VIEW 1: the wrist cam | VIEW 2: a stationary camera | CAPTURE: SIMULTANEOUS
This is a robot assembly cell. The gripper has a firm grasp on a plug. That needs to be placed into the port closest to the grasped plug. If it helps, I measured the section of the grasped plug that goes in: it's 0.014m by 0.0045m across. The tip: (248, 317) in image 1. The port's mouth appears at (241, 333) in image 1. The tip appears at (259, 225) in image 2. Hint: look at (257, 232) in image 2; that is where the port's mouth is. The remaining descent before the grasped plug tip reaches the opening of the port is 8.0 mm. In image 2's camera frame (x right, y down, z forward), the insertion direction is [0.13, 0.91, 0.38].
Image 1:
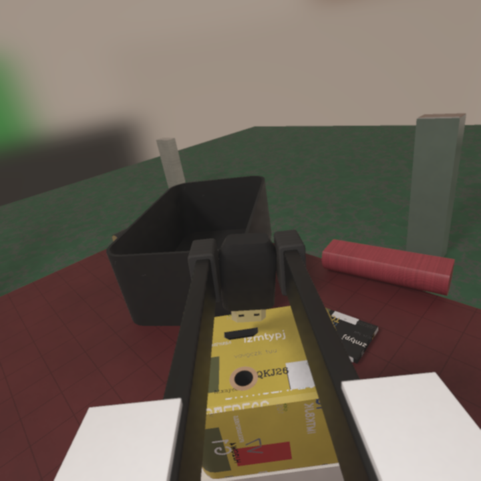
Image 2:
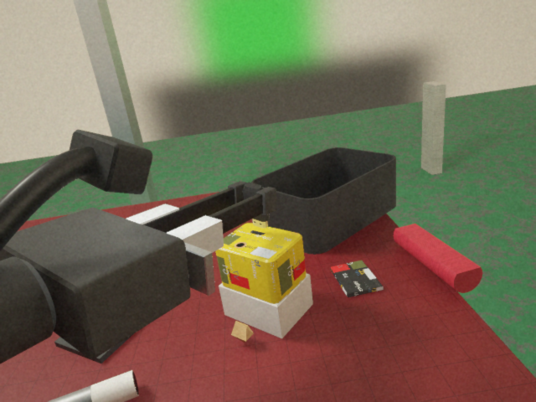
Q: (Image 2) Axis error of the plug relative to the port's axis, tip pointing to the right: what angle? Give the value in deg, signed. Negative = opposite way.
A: +1
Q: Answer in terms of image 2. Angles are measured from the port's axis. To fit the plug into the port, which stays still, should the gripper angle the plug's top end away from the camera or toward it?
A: Angle the top end 12 degrees away from the camera.
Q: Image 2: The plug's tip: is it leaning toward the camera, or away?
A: away
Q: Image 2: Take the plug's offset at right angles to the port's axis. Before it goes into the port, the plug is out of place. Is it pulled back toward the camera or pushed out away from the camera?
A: Pulled back
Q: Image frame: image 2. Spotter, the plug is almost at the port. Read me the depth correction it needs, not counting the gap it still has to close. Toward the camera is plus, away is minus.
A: -3 mm
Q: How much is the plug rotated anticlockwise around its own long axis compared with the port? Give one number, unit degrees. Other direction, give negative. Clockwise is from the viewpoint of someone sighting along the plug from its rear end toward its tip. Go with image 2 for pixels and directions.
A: 0
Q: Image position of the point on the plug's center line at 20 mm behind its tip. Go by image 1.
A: (248, 282)
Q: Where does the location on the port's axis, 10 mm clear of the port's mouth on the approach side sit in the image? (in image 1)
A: (237, 315)
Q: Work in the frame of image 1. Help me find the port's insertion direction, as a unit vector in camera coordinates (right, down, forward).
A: [0.15, 0.88, 0.44]
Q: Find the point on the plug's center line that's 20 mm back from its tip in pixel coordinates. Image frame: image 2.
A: (256, 206)
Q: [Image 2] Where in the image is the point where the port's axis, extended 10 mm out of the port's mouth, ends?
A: (255, 222)
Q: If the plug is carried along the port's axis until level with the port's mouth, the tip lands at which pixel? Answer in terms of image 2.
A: (261, 233)
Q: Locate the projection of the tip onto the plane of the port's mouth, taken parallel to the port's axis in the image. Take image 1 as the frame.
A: (251, 332)
